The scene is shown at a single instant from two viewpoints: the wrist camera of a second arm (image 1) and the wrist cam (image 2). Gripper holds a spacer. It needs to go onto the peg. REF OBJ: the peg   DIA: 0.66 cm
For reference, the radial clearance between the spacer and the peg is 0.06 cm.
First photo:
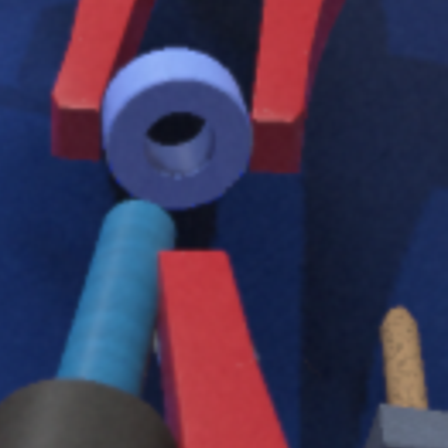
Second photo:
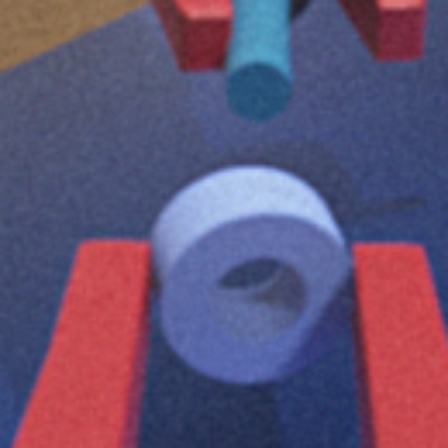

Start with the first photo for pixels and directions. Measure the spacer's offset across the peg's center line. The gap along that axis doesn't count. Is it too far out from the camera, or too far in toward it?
Too far out from the camera, 2.9 mm.

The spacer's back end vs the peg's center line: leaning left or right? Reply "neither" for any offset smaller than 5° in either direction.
Left

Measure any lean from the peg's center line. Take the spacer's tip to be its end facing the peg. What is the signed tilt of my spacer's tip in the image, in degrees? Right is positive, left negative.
11°
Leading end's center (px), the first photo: (179, 144)
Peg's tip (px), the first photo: (139, 232)
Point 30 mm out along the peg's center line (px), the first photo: (171, 102)
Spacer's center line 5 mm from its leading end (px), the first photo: (175, 125)
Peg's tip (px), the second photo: (258, 91)
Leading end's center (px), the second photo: (241, 251)
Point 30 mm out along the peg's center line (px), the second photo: (257, 241)
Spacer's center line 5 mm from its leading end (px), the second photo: (252, 281)
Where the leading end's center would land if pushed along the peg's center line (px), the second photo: (244, 120)
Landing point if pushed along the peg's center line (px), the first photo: (152, 264)
